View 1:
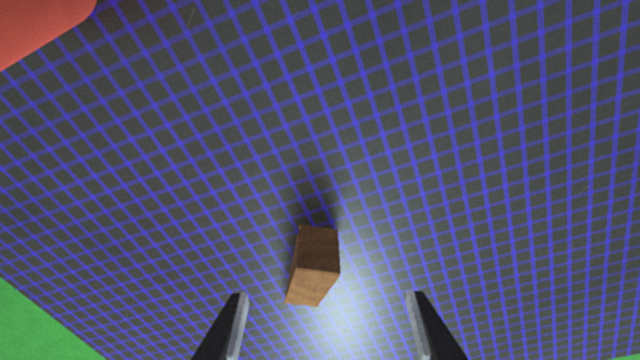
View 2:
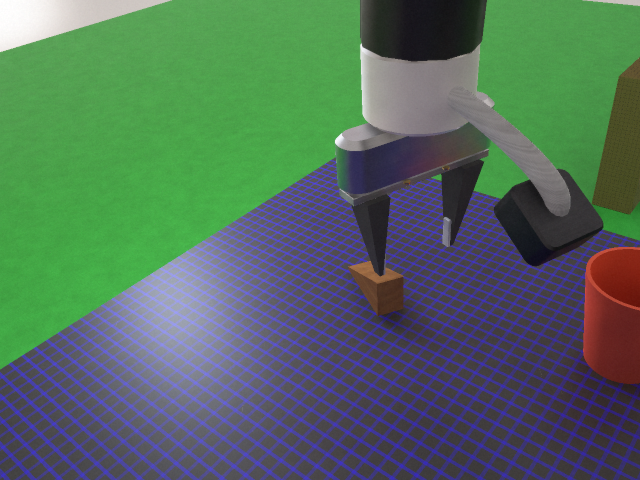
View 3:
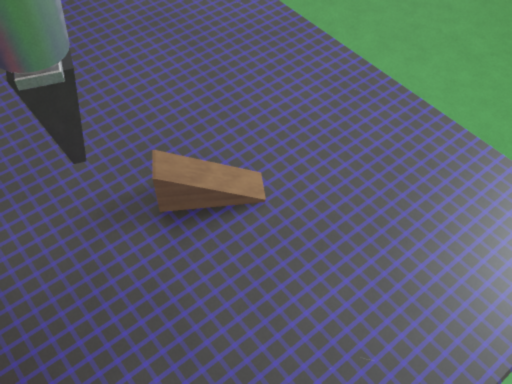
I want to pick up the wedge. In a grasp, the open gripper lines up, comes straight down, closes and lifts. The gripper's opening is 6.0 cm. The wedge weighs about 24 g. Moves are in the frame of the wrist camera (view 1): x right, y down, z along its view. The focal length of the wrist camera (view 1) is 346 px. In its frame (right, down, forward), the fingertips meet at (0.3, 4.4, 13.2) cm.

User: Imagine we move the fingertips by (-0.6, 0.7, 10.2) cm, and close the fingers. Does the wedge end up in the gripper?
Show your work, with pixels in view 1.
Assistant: Open fingertips: (270, 257) and (359, 255)
Their height above the table: 0.5 cm
Way in: clear.
The fingers overlap it by 2.6 cm from their tips.
Width at the pads: 2.6 cm
Once gripped, the pads press on it about 10° from head-on.
Weight: about 24 g
Center of mass: (311, 270), 0.5 cm horizontally from the middle of where it's gripped
The pads can hold that.
Answer: Yes.

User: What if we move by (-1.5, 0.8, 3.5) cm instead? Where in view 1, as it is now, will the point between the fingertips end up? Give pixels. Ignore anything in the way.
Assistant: (294, 288)

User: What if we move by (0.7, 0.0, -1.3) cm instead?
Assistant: (346, 309)

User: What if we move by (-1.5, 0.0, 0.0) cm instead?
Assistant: (288, 296)

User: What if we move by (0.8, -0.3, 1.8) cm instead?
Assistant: (343, 275)
